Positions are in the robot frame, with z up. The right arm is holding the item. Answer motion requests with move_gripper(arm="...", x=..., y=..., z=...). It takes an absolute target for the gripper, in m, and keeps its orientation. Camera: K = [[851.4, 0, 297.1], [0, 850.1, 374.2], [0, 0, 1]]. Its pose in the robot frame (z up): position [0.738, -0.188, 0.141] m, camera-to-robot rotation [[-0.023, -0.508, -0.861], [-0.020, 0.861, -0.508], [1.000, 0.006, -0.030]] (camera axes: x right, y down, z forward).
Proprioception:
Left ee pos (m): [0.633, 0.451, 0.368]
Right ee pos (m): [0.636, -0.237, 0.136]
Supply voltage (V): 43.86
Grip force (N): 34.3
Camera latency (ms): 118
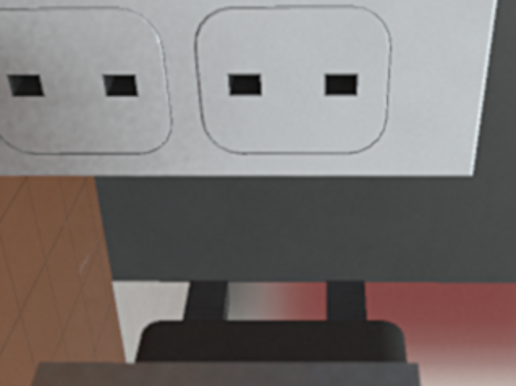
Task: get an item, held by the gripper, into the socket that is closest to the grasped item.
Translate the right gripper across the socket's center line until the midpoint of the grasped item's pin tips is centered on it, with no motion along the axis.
move_gripper(arm="right", x=0.636, y=-0.237, z=0.136)

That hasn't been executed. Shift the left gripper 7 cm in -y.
move_gripper(arm="left", x=0.633, y=0.381, z=0.368)
